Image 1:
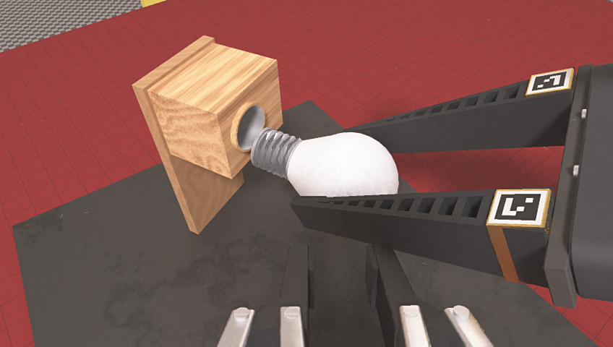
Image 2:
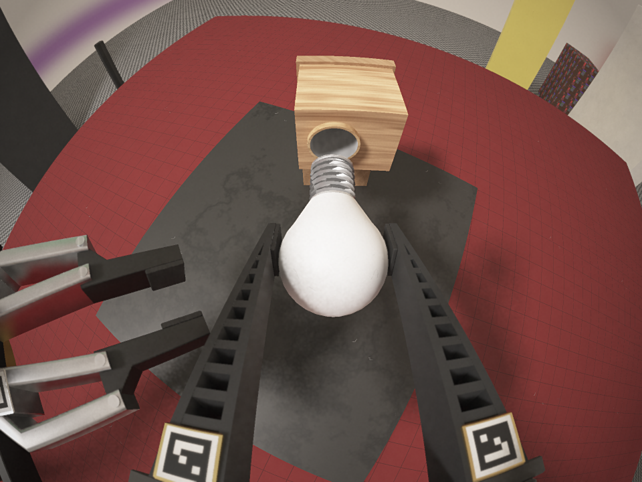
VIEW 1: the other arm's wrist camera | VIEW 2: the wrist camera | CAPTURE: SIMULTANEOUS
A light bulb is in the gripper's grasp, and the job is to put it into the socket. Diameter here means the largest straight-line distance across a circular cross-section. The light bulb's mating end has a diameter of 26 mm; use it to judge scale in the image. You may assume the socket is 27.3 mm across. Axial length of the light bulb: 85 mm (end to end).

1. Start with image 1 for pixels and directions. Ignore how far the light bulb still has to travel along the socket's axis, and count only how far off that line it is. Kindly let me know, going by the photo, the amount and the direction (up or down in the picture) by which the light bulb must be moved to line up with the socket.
Up, 8.3 mm
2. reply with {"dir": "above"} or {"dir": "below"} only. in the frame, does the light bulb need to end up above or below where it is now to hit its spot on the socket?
{"dir": "above"}
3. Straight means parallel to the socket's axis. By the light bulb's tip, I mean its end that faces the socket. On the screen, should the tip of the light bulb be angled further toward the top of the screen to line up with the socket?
No
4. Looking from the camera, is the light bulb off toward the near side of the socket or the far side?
Far side
